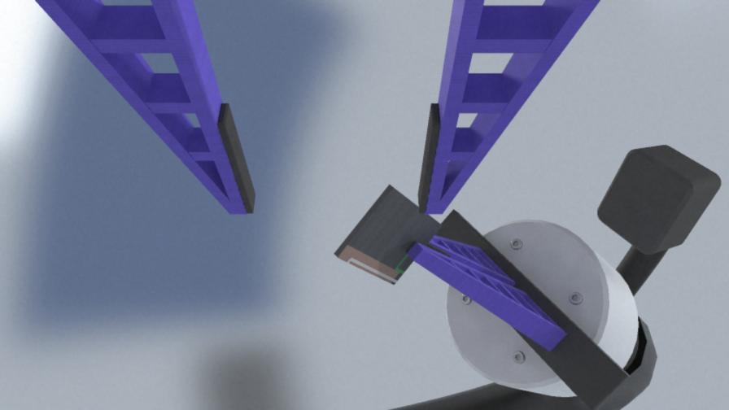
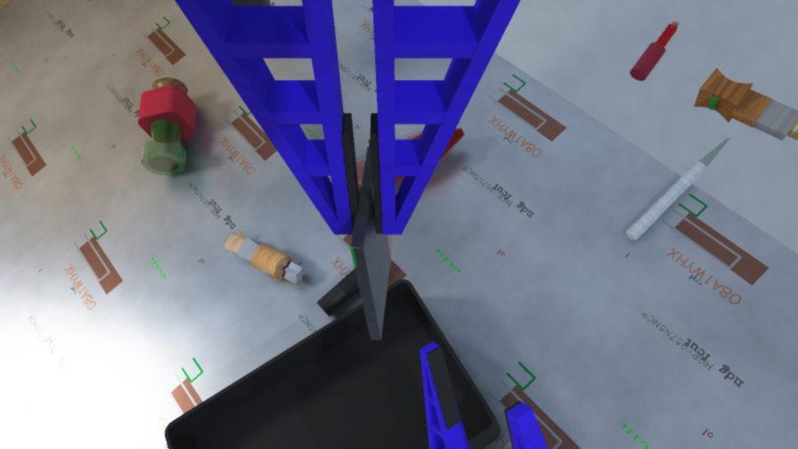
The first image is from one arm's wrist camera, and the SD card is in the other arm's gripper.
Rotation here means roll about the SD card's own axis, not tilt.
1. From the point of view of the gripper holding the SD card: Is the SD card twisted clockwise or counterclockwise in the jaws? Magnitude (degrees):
Clockwise, 5.2°
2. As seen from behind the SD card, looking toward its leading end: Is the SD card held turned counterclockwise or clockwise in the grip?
Clockwise
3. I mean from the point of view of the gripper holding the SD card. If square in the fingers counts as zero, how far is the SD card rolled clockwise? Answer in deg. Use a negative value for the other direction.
5.2
